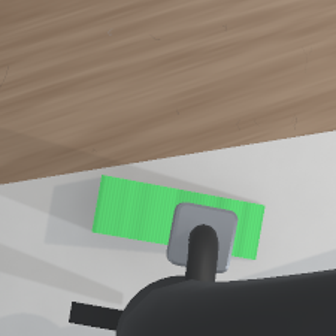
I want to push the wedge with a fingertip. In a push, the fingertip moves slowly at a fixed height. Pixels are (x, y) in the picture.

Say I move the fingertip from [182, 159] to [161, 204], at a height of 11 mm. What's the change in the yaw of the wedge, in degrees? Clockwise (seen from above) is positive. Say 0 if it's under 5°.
0
